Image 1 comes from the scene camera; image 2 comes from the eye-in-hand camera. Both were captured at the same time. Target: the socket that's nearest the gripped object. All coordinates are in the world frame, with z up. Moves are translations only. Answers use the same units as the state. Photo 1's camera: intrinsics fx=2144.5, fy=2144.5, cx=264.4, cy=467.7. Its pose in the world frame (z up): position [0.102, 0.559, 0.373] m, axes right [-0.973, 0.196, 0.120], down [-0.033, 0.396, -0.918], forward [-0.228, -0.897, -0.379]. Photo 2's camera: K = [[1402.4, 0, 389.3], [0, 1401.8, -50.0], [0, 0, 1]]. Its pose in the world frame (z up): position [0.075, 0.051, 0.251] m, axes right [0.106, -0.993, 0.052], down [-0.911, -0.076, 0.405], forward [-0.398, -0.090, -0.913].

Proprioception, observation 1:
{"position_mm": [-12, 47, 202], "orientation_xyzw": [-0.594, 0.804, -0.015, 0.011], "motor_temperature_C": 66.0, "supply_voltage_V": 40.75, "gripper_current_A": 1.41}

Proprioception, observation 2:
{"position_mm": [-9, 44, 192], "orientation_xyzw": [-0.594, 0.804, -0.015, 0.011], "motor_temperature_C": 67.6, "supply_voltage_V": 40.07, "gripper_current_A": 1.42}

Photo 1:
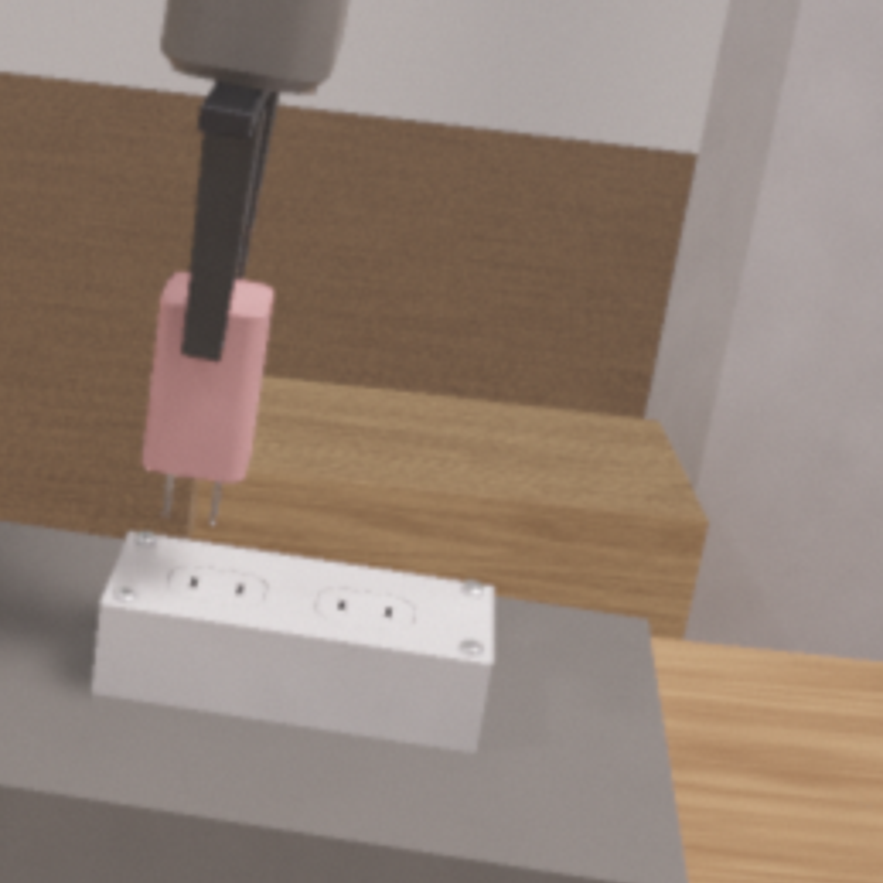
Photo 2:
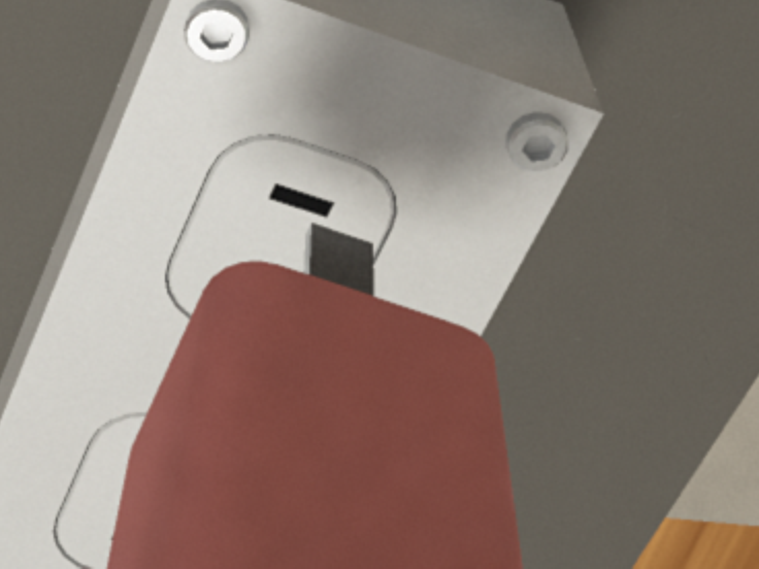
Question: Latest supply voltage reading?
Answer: 40.07 V
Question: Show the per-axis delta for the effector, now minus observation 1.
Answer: [3, -3, -10]
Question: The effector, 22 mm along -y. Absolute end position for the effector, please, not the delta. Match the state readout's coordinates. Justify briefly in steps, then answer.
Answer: Now at [-9, 44, 192]
Move by [0, -22, 0]
x: -9 + 0 = -9
y: 44 - 22 = 22
z: 192 + 0 = 192
Answer: [-9, 22, 192]
